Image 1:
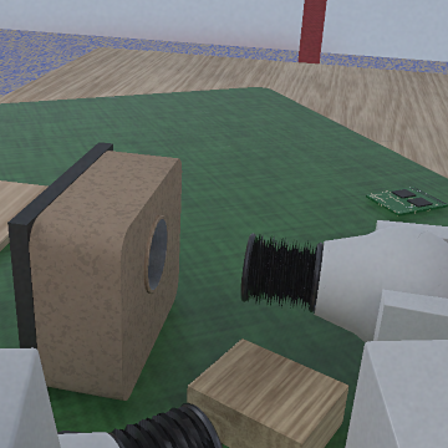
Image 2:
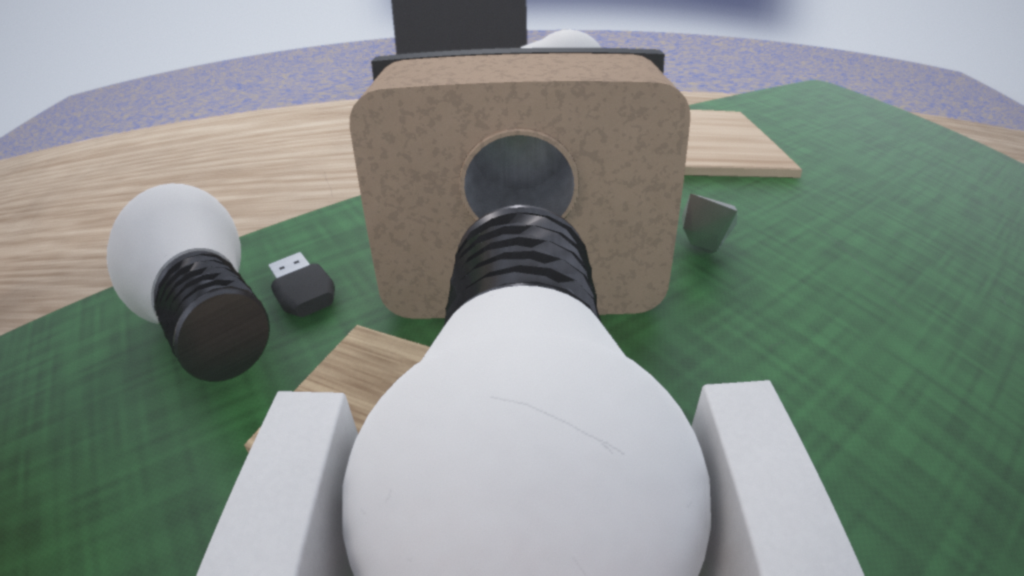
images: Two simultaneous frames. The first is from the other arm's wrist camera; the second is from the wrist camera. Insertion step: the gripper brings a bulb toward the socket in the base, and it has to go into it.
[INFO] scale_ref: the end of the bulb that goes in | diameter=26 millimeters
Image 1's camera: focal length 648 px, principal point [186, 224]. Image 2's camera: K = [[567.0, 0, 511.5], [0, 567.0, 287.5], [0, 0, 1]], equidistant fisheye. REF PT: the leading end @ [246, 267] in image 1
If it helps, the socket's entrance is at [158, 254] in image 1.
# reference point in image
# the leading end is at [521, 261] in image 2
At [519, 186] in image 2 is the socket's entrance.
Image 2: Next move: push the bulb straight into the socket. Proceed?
Yes. It's lined up and straight, so push it straight in.
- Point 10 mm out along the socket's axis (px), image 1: [184, 258]
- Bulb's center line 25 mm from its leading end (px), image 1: [316, 277]
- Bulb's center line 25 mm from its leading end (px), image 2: [523, 349]
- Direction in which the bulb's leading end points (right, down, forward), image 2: [0.00, -0.59, 0.81]
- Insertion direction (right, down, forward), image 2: [0.00, -0.58, 0.81]
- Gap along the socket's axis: 32.8 mm
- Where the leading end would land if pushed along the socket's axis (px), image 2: [519, 187]
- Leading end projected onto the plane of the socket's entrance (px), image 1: [158, 254]
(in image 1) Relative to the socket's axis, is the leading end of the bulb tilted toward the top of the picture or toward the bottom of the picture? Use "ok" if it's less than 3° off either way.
ok
